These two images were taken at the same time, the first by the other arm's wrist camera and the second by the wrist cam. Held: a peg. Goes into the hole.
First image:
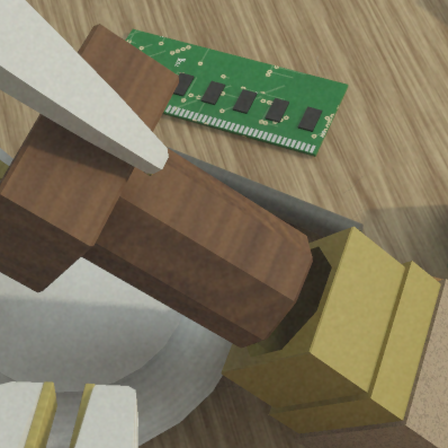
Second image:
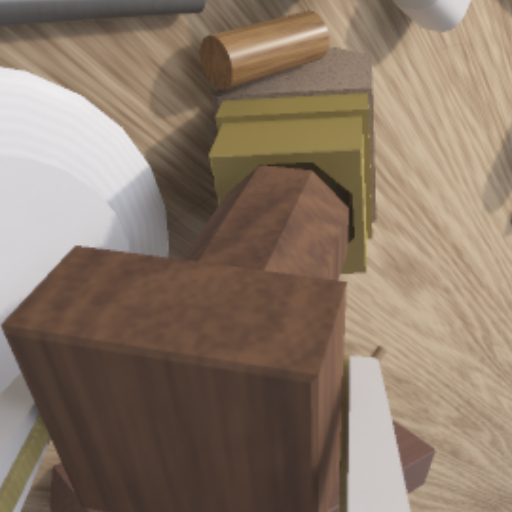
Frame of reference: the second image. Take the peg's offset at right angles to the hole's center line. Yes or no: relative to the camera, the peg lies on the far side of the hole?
No
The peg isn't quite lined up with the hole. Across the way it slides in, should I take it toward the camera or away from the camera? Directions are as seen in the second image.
away
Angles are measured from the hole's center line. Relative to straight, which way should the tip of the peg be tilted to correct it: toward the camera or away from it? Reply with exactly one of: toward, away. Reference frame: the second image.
away
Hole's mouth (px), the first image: (284, 301)
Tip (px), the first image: (277, 294)
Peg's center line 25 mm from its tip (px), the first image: (206, 251)
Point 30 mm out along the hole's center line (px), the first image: (208, 246)
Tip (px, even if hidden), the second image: (288, 221)
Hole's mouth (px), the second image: (292, 218)
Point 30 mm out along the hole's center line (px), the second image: (282, 279)
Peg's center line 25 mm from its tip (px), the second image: (264, 271)
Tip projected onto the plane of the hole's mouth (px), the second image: (289, 216)
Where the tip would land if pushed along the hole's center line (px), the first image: (284, 299)
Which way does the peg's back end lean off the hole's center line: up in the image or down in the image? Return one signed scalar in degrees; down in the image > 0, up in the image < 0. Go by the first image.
+4
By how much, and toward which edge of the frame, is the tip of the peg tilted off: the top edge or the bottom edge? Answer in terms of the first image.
4° toward the top edge
